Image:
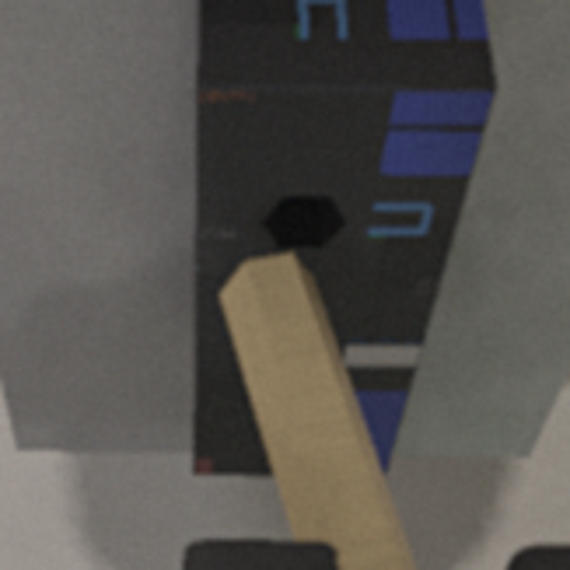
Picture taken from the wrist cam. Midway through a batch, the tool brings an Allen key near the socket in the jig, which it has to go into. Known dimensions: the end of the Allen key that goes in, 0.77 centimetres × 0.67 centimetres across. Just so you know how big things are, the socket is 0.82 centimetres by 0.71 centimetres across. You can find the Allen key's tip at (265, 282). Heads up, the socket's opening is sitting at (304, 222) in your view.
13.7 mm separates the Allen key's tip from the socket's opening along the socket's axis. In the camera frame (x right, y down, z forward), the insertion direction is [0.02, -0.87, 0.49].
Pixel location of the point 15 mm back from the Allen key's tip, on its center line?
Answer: (314, 430)
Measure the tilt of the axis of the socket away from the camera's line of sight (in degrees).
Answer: 46.9
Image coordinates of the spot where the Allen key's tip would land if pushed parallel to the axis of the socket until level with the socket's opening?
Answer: (262, 160)
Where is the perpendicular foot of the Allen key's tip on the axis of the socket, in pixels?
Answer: (309, 340)
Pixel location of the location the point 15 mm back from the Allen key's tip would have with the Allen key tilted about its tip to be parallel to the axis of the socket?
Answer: (268, 436)
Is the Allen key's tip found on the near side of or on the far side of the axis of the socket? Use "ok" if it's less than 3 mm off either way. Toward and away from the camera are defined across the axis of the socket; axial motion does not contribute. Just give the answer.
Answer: near side
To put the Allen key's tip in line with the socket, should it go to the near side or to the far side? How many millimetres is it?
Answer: 8.0 mm to the far side
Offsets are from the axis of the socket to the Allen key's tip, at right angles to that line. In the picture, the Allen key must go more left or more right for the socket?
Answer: More right
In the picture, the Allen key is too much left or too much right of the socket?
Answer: Too much left
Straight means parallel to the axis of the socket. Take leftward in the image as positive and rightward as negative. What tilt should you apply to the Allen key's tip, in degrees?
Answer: -13.2°
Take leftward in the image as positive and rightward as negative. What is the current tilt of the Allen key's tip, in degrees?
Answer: 13.2°
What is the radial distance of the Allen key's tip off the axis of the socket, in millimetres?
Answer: 8.8
